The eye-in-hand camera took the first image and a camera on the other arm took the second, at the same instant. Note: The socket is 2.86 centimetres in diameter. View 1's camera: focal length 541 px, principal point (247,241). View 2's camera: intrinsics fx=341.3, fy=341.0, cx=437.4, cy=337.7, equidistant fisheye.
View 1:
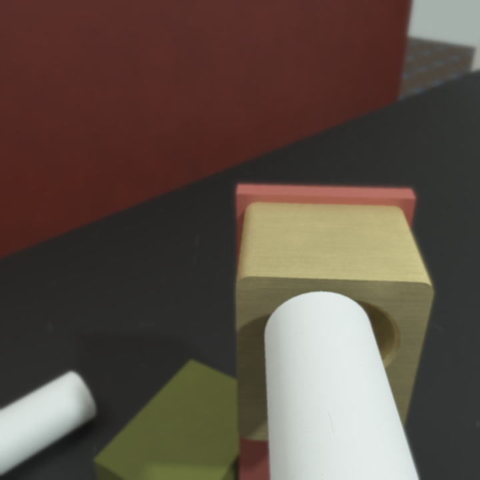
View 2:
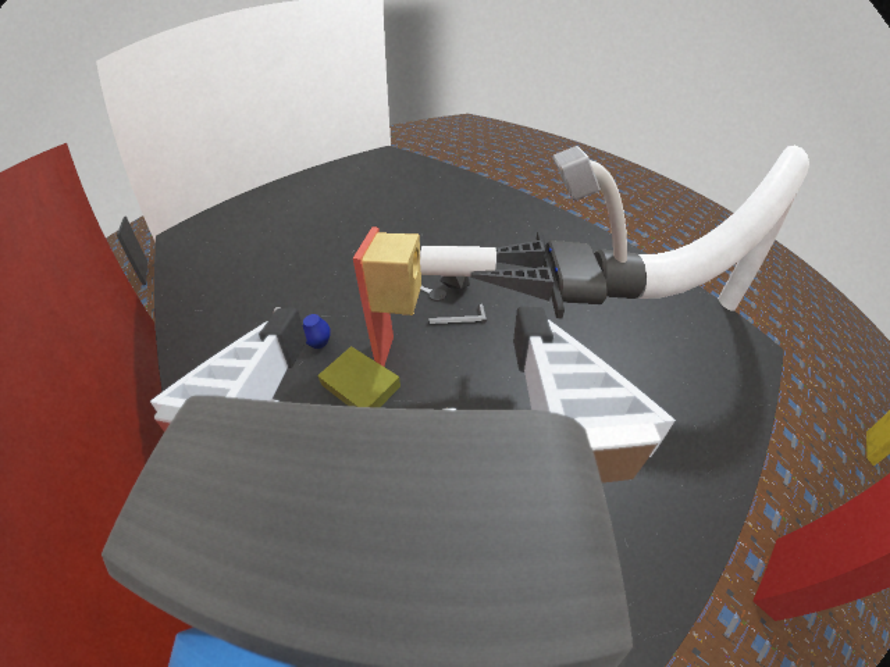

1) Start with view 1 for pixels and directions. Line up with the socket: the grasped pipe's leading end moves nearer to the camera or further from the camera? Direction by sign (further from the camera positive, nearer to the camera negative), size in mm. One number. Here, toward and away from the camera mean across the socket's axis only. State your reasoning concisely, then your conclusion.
View 1: leading end at (317,335), socket at (345,342)
View 2: leading end at (422,260), socket at (415,263)
Let g be the gap along the axis, d the offset away from view 1's camera, and s the offset to the right in view 1
s ≈ -7.4 mm
In view 1 it looks -2.8 mm out along the axis: 0.67 g + 0.74 d + 0.02 s = -2.8
In view 2 it looks 6.0 mm out along the axis: 0.98 g + 0.13 d + 0.13 s = 6.0
Solving: g = 8.6 mm, d = -11.4 mm
Answer: +11.4
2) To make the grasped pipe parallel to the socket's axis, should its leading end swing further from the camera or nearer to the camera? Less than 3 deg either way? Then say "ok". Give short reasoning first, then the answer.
If it were straight, the grasped pipe would be seen about 41° from end-on
It's seen about 40° from end-on
Its back end leans 41 - 40 = 1° nearer to the camera, so its leading end points further from the camera
Answer: ok
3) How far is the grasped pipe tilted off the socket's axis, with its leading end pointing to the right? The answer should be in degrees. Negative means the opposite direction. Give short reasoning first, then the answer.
Leading end at (317,335)
30 mm back along its center line: (332,423)
If it were straight, that would be at (324,426)
The difference has a component of 8.2 px to the right
At about 4.57 px/mm, that's 8.2 / 4.57 = 1.8 mm
Its back end leans asin(1.8 / 30) = 3° that way, so its leading end points to the left
Answer: -3
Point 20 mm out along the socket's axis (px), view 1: (352,395)
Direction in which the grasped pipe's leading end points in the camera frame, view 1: [0.00, -0.50, 0.87]
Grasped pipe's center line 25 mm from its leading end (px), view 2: (448,260)
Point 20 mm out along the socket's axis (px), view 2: (435,264)
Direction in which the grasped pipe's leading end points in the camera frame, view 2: [-1.00, -0.04, 0.09]
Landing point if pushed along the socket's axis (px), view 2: (413,259)
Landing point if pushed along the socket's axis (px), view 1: (315,314)
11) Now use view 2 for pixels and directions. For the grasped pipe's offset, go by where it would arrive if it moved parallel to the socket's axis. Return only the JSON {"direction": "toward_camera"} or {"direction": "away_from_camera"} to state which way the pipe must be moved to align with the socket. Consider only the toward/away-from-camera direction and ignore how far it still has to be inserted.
{"direction": "away_from_camera"}
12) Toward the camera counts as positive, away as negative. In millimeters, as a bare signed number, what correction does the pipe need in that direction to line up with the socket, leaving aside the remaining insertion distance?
-13.3
